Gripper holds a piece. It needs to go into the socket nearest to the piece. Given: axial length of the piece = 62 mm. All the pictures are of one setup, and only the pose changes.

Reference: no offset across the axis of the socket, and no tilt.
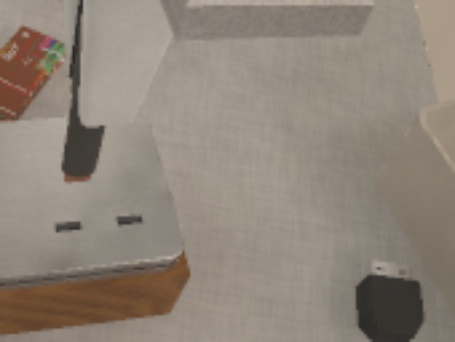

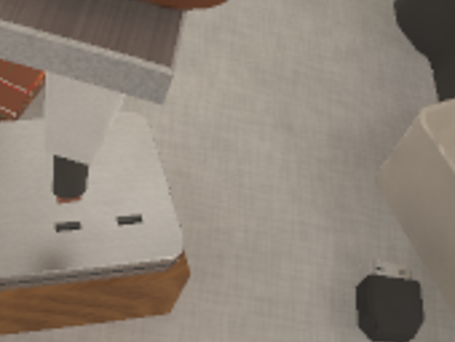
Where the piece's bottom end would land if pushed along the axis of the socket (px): [63, 228]

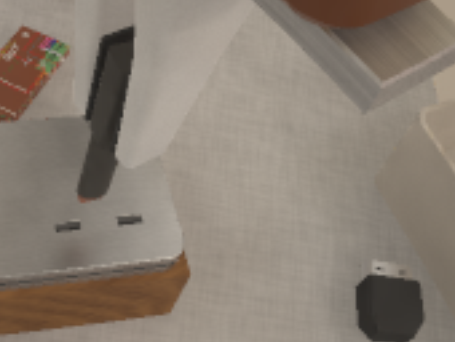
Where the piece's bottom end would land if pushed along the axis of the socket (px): [84, 223]

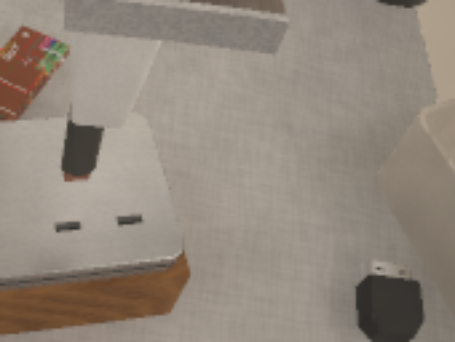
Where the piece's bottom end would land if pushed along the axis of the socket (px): [67, 226]

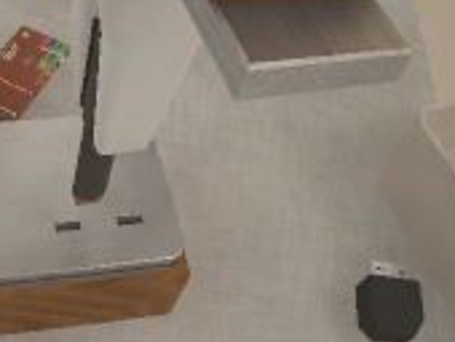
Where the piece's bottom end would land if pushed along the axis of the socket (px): [78, 237]

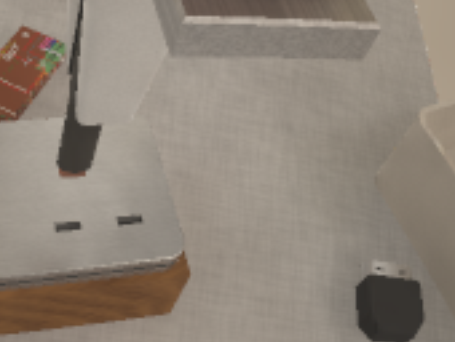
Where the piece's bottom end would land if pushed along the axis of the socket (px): [62, 226]
